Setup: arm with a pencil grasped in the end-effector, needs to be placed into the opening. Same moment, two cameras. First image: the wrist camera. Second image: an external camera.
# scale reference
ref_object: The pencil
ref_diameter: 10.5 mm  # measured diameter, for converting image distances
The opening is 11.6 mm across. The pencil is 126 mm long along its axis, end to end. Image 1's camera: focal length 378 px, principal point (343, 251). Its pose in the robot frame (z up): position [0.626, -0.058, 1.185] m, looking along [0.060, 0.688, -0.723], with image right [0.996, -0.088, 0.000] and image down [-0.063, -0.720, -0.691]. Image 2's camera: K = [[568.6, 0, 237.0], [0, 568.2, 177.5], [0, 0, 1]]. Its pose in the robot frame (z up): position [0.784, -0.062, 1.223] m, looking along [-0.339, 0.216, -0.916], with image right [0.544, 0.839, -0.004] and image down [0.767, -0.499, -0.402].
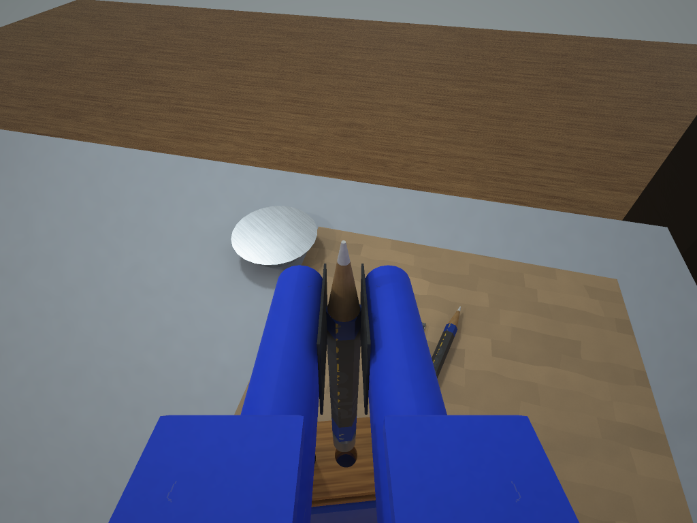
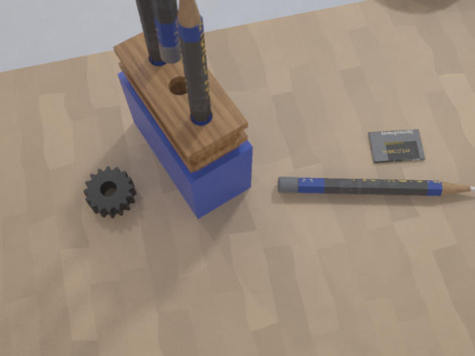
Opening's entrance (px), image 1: (346, 454)
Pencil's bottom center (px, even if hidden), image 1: (344, 440)
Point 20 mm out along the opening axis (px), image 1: (346, 442)
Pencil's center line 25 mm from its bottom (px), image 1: (344, 419)
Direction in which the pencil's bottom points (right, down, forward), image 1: [0.00, 0.71, 0.70]
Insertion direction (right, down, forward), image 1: [0.00, 0.69, 0.72]
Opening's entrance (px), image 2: (179, 85)
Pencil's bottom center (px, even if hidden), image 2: (171, 56)
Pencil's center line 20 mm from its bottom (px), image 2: (168, 28)
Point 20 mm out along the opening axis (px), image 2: (175, 63)
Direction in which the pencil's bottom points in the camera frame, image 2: [-0.02, 0.42, 0.91]
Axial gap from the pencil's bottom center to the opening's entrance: 25.3 mm
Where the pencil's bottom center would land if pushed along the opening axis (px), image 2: (177, 85)
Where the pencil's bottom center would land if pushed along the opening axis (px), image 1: (344, 457)
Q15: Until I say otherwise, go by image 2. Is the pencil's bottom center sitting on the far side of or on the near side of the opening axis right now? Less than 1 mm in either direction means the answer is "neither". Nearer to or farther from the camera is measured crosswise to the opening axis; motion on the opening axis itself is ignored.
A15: neither
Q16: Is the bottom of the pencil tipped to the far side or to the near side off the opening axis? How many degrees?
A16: 1 deg to the near side
